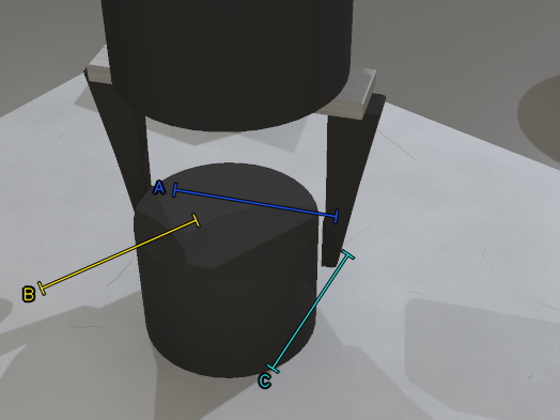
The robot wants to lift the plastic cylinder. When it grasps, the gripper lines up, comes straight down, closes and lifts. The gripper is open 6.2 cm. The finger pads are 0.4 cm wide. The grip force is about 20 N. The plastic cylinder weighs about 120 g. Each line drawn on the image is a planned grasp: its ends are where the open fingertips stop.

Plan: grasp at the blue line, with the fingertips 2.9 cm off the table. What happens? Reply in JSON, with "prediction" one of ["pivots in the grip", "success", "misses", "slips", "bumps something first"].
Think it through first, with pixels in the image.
Open fingertips: (174, 189) and (336, 216)
Way in: clear.
The fingers overlap it by 1.7 cm from their tips.
They meet a corner or a slope.
That's too steep for friction to hold.
Answer: {"prediction": "slips"}
